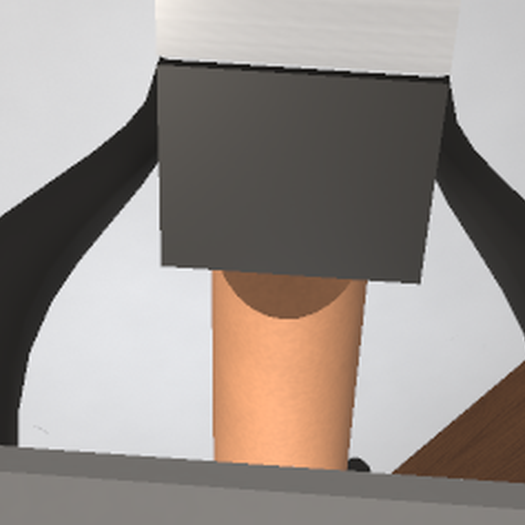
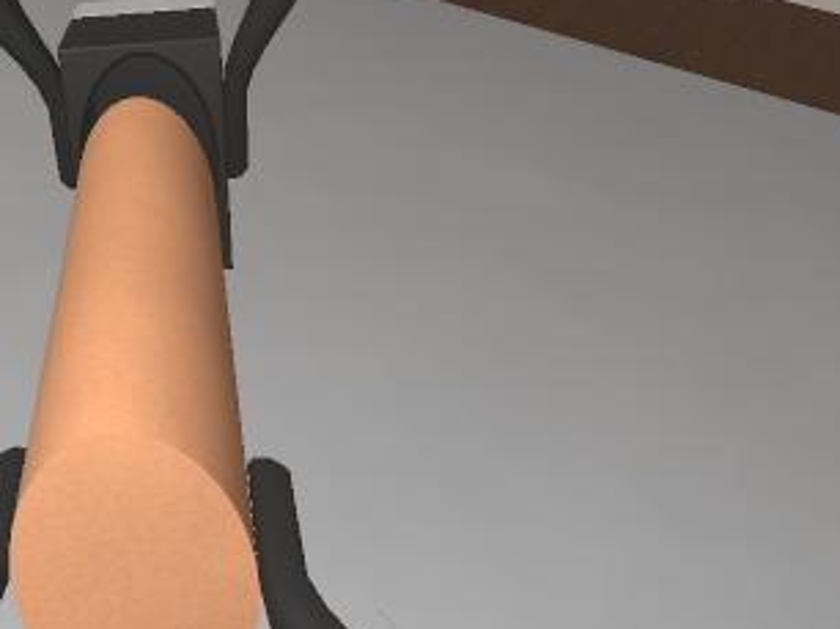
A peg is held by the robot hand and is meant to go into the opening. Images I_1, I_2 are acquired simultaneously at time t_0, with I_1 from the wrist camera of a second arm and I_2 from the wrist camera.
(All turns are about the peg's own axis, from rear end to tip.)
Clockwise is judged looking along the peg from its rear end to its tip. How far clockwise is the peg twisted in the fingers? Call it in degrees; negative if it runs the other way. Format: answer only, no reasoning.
-9

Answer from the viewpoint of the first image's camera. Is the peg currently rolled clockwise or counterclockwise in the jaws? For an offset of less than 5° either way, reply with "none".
Clockwise

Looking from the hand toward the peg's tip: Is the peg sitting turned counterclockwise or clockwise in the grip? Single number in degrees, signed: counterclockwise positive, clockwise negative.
9
